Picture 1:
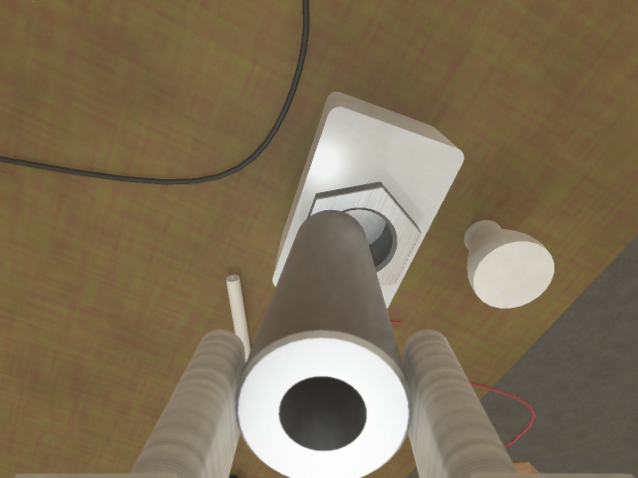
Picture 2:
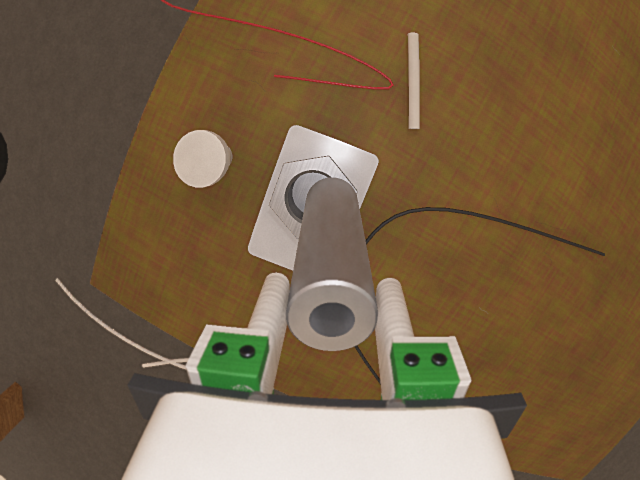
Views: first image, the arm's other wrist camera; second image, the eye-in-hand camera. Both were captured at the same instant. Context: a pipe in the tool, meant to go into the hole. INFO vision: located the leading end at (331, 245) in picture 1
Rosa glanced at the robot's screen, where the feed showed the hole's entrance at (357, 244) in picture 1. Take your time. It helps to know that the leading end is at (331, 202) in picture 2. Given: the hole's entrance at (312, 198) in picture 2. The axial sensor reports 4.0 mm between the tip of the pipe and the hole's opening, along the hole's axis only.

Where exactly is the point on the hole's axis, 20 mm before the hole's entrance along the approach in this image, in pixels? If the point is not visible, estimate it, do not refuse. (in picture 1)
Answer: (361, 264)

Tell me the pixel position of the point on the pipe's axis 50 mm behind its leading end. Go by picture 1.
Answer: (329, 282)

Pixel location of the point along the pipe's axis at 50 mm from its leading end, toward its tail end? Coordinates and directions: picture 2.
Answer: (331, 234)

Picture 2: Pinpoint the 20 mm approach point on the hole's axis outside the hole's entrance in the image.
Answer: (310, 202)

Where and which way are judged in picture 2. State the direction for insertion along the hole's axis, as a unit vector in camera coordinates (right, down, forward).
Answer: [0.05, -0.26, 0.96]

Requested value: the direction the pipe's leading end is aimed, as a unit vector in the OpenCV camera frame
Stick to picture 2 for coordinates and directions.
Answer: [0.03, -0.46, 0.89]

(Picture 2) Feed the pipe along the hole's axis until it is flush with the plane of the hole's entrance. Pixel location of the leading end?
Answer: (331, 201)

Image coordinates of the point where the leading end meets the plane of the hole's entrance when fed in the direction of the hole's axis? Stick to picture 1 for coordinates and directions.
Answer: (330, 241)

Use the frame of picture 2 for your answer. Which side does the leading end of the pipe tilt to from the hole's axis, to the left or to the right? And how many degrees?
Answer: left, 1°

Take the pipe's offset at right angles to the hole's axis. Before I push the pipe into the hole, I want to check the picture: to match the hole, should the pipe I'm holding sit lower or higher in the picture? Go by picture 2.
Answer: higher

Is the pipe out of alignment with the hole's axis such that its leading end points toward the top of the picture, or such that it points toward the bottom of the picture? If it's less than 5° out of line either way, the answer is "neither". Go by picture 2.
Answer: up

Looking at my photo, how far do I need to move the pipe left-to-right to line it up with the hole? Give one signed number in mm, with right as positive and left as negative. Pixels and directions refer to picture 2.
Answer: -13.3 mm

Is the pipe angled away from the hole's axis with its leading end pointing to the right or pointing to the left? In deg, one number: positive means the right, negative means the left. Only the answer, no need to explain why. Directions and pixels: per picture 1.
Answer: 0
